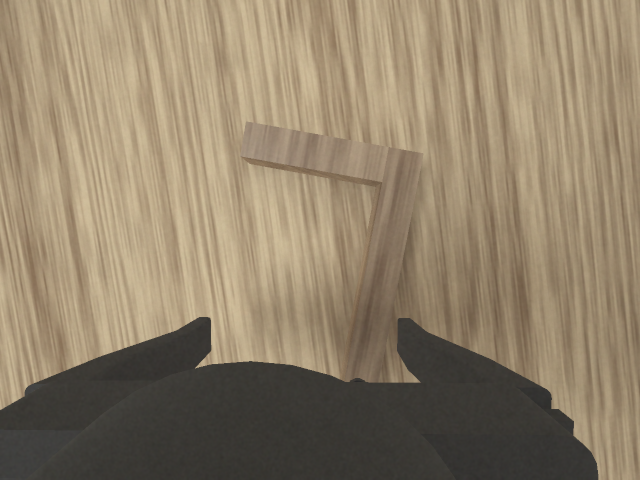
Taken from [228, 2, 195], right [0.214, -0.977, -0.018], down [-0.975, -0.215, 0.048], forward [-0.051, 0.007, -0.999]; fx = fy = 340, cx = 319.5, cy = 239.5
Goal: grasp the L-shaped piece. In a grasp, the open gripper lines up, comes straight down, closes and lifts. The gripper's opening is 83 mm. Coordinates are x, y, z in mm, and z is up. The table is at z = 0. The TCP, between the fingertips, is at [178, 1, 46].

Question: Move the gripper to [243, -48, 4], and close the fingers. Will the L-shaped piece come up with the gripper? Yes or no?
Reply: Yes
